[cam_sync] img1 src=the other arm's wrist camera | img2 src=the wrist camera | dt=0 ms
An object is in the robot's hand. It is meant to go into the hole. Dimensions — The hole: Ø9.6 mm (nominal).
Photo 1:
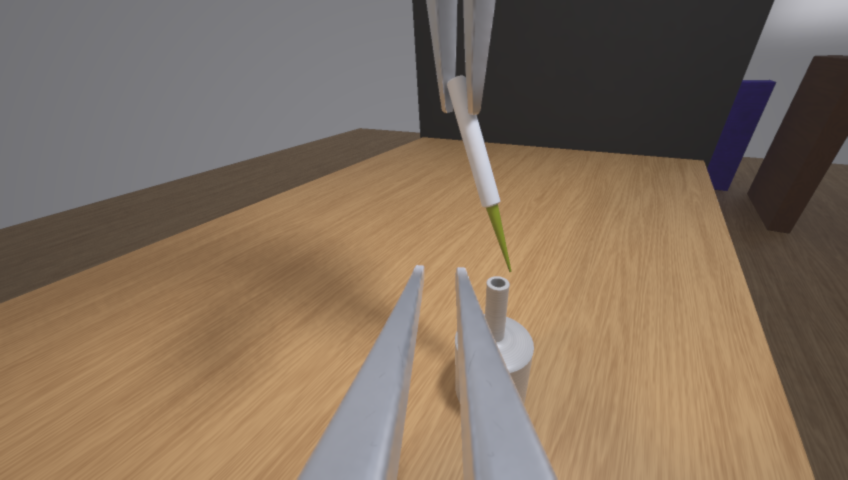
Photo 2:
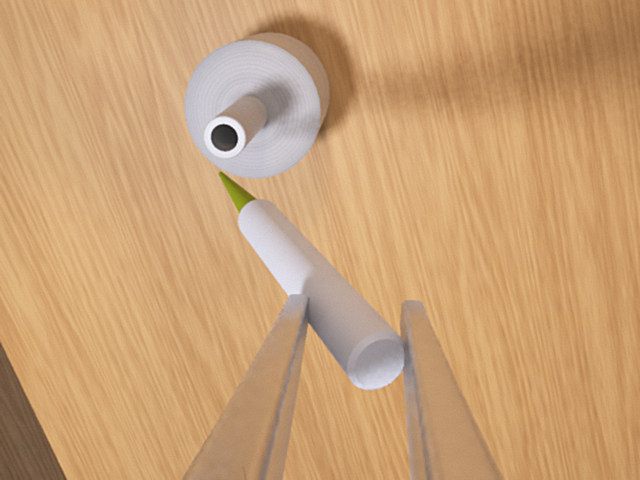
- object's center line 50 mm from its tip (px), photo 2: (261, 222)
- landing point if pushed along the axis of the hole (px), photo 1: (510, 275)
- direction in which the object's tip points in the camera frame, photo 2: [-0.35, -0.35, 0.87]

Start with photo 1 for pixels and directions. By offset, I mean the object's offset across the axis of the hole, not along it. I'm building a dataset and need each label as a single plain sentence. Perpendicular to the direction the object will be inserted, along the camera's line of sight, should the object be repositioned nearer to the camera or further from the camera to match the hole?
It should be repositioned nearer to the camera.

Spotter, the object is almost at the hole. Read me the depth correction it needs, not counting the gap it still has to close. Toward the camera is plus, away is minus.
+9 mm

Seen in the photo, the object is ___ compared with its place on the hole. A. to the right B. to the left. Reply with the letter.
A

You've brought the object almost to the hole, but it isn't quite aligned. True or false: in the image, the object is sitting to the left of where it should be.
False
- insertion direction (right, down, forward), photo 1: [0.06, 0.87, 0.50]
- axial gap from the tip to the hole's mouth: 3 mm
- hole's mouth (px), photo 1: (498, 282)
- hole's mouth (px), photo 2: (224, 137)
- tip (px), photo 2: (220, 173)
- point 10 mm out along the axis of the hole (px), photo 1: (498, 270)
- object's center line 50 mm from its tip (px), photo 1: (490, 199)
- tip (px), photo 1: (510, 271)

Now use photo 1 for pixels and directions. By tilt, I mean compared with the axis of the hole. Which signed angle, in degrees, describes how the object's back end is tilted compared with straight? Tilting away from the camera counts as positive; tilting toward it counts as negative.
+16°

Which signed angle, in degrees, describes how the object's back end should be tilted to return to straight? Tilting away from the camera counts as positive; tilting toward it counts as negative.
-16°
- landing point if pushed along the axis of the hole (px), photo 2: (222, 171)
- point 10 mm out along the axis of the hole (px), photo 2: (217, 144)
